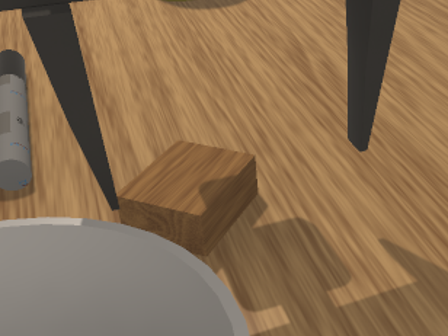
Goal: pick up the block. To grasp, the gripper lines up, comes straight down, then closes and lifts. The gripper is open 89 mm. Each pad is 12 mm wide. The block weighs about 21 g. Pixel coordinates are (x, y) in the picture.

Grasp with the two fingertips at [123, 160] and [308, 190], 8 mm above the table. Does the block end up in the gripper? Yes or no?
Yes
